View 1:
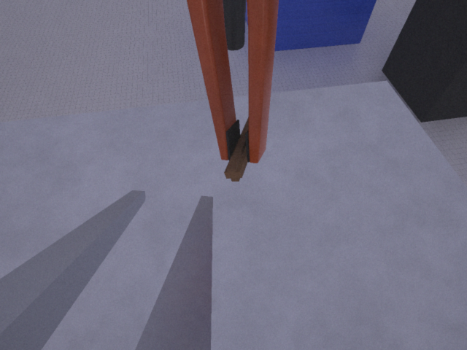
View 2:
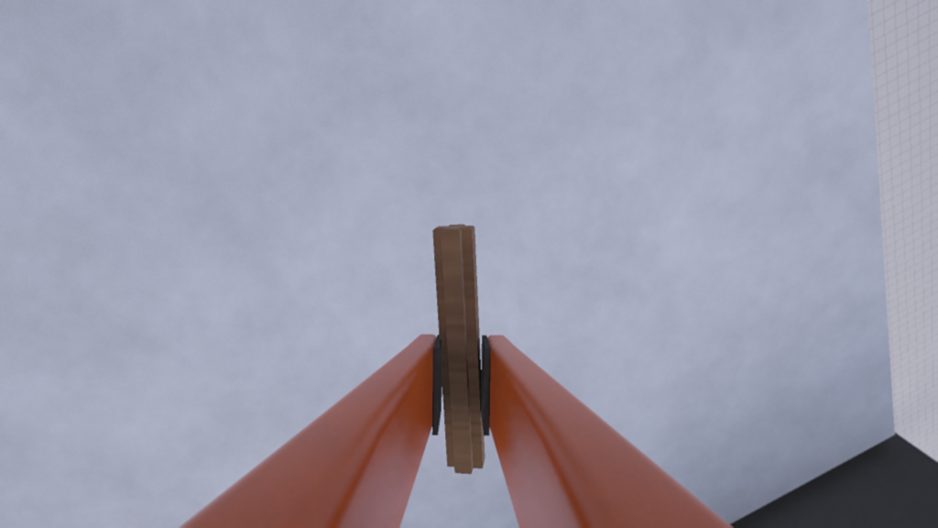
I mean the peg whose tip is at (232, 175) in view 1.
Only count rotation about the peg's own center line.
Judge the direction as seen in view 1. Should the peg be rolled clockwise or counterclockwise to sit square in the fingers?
clockwise
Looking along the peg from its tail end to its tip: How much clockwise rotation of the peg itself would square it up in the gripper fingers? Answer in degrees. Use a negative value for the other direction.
-9.8
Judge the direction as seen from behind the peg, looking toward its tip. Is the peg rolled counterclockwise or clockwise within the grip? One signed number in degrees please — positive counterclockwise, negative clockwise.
-9.8
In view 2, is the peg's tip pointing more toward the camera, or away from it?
away
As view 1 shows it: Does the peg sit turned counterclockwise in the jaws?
yes
